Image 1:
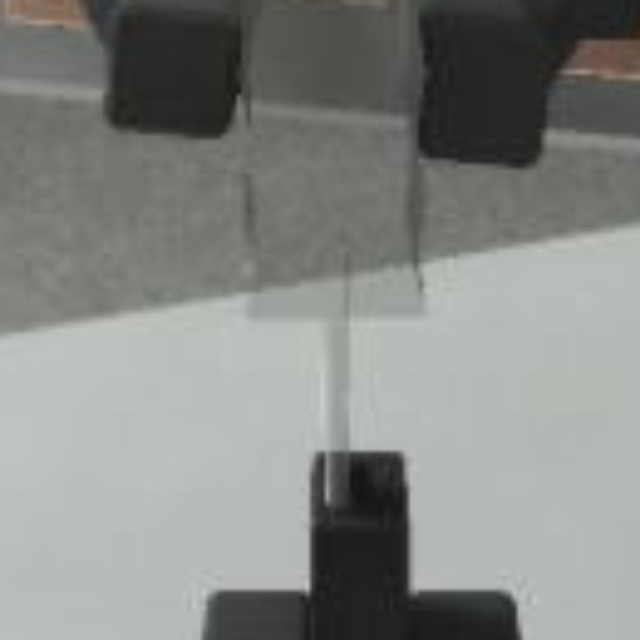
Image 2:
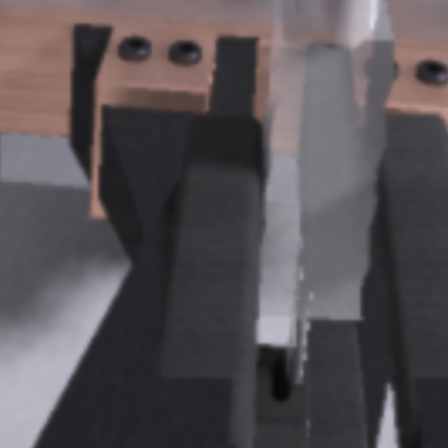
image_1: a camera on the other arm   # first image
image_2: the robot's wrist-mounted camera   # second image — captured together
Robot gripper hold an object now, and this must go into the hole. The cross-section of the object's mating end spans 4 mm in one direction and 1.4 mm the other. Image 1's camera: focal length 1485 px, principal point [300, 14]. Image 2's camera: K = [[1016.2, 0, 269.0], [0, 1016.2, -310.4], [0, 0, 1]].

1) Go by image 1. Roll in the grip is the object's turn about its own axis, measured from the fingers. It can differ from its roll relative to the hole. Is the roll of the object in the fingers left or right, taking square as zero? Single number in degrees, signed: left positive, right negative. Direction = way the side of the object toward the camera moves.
-2

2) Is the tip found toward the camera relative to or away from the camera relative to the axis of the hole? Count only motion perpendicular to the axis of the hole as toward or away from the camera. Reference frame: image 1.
Toward

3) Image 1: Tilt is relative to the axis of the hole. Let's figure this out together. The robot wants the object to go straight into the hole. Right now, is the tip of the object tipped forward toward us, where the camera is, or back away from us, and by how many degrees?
Forward toward us, 3 degrees.
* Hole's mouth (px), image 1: [358, 482]
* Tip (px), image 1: [337, 491]
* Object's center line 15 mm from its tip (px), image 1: [332, 245]
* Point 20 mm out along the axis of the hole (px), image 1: [354, 161]
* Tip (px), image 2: [294, 366]
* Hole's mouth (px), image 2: [280, 380]
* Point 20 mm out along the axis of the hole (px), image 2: [297, 214]
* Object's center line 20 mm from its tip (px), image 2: [311, 209]
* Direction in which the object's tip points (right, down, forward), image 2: [-0.07, 0.94, 0.32]
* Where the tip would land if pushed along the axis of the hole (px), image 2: [294, 368]
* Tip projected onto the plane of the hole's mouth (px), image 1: [337, 495]
